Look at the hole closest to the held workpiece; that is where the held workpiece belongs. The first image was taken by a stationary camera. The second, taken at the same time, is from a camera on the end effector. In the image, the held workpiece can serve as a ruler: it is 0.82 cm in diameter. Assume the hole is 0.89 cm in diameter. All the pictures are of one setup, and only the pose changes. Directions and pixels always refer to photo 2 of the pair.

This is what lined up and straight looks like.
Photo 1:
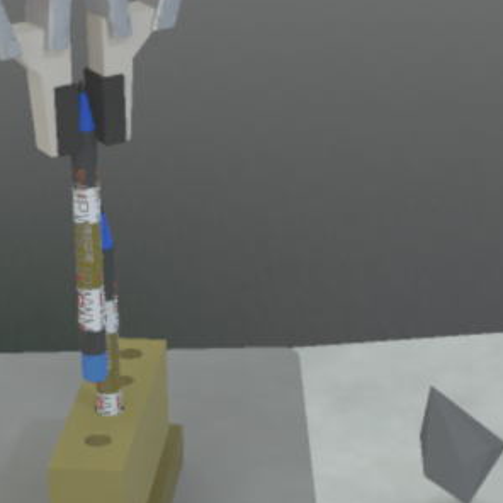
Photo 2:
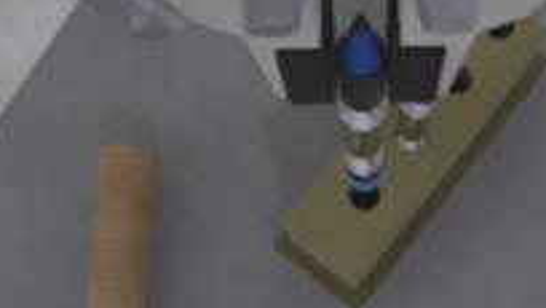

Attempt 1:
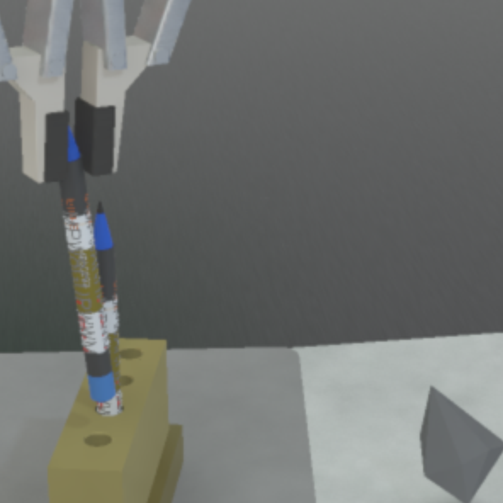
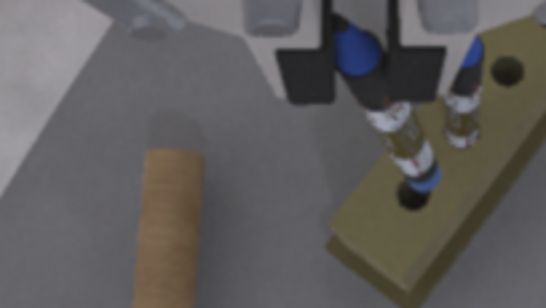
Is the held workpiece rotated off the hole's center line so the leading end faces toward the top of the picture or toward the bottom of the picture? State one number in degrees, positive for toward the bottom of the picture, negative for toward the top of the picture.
0
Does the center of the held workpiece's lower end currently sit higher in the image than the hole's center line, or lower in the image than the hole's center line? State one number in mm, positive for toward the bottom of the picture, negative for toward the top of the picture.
-1
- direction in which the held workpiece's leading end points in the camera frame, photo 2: [0.17, 0.31, 0.93]
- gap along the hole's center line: 14 mm

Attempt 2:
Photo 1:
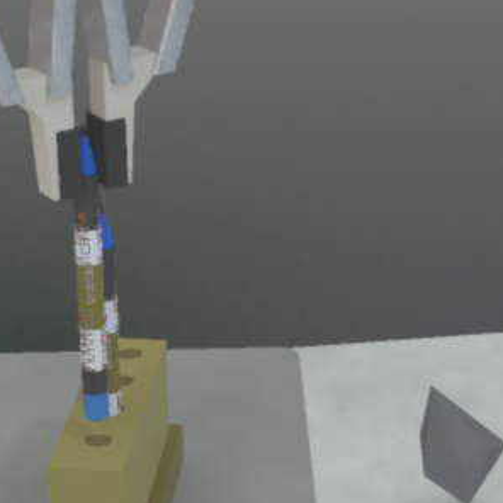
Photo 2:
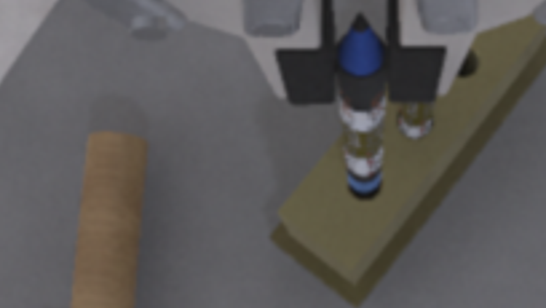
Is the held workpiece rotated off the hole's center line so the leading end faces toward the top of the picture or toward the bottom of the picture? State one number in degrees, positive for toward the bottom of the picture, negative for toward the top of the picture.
0
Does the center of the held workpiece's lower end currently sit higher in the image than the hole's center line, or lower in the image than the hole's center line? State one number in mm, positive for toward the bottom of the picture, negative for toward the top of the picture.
0
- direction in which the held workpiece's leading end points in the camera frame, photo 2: [-0.01, 0.31, 0.95]
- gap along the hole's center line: 8 mm
